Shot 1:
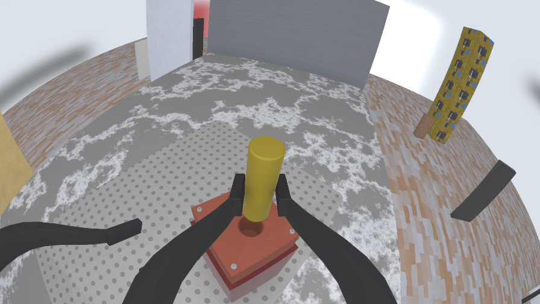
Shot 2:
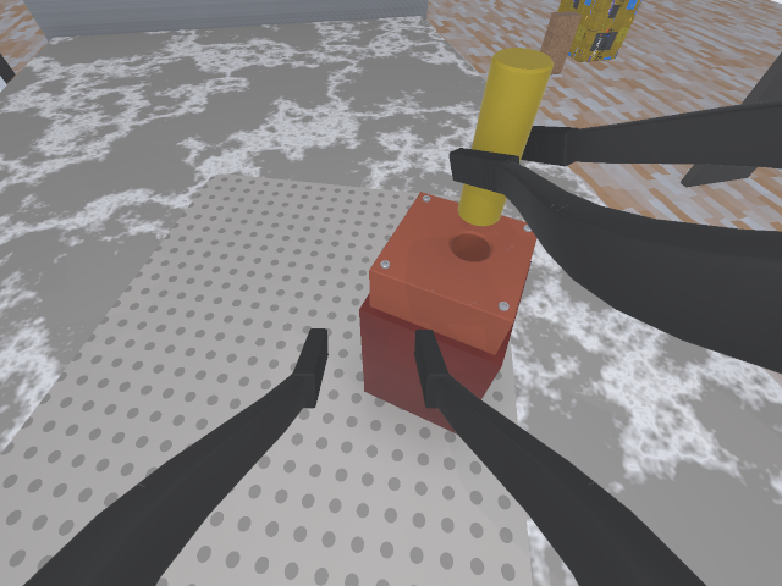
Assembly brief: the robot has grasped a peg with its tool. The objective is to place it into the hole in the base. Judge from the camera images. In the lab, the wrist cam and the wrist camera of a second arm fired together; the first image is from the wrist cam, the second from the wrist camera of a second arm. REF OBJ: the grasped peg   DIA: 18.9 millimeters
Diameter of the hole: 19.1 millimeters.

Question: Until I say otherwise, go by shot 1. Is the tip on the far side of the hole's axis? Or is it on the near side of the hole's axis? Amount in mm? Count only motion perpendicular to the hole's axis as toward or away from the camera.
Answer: Far side, 3.0 mm
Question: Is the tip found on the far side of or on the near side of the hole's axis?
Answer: Far side
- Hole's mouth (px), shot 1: (251, 224)
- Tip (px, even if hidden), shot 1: (255, 211)
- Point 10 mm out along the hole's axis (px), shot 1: (252, 218)
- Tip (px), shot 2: (478, 213)
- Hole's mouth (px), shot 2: (471, 245)
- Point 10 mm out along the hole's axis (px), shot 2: (475, 229)
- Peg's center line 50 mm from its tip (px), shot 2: (512, 96)
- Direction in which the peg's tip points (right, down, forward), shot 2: [-0.01, 0.61, 0.79]
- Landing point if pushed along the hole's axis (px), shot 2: (470, 240)
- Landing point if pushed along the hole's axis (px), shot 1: (253, 222)
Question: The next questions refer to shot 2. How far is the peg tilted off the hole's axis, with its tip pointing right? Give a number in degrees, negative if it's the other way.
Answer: 0
